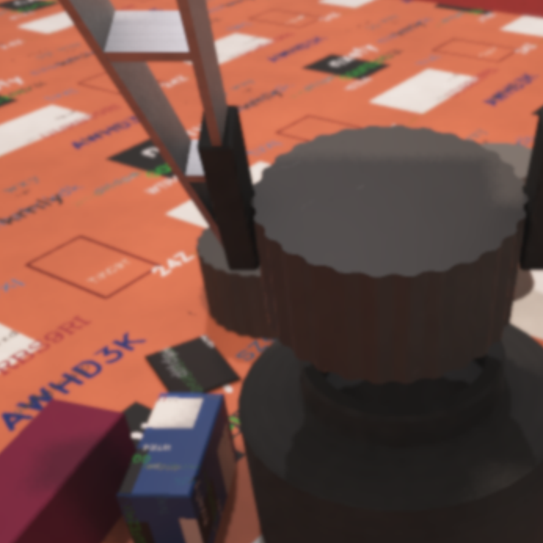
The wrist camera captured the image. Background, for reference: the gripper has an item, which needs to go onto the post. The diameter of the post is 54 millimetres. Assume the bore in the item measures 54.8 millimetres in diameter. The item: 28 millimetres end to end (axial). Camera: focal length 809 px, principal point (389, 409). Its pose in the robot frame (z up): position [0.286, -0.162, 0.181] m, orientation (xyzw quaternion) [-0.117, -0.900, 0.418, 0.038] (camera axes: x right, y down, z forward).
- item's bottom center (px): (389, 297)
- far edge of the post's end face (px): (399, 297)
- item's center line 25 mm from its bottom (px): (389, 206)
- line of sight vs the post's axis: 54°
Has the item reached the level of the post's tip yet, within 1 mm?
no
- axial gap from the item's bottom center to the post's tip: 20.3 mm
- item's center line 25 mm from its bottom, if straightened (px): (385, 199)
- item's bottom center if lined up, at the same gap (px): (400, 283)
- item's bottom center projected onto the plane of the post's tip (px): (391, 365)
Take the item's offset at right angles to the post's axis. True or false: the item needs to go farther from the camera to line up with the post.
True
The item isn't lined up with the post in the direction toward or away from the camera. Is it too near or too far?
Too near
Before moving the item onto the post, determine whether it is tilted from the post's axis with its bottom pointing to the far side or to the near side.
far side
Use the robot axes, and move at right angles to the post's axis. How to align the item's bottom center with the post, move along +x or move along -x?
-x
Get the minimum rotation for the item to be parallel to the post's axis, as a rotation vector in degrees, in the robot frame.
[7, 0, 0]
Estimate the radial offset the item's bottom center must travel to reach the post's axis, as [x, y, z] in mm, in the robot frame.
[-4.1, -5.2, 0.0]
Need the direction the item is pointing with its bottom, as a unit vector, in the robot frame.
[0.00, -0.11, -0.99]
